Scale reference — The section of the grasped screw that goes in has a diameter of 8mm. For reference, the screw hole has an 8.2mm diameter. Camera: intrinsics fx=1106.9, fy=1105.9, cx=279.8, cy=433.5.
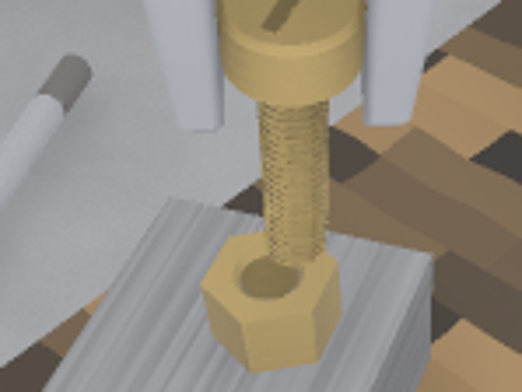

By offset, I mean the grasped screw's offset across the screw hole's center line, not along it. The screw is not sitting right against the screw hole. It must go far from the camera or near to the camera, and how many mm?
Far from the camera, by 1.6 mm.

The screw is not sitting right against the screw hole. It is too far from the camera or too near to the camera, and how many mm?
Too near to the camera, by 1.6 mm.

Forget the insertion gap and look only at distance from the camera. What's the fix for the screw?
Move it away from the camera.

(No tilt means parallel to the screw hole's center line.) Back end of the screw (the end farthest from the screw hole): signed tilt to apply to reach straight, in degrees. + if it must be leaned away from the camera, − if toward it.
7°

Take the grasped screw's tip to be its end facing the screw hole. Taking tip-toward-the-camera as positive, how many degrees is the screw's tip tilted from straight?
-7 degrees

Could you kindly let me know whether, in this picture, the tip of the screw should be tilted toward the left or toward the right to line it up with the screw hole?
The tip should be tilted toward the right.

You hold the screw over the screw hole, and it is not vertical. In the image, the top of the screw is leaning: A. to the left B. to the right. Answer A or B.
B

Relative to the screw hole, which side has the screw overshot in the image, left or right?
Right

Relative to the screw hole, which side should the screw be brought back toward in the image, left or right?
Left

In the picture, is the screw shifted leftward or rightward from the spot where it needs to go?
It's shifted rightward.
